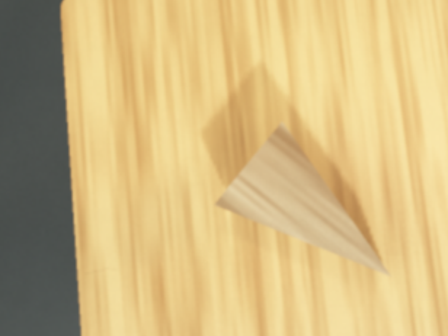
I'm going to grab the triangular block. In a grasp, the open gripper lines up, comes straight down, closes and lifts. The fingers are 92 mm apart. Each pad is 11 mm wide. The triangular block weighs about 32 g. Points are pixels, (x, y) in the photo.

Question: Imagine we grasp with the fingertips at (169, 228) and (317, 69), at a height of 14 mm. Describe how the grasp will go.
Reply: The fingers miss it, and close on air.
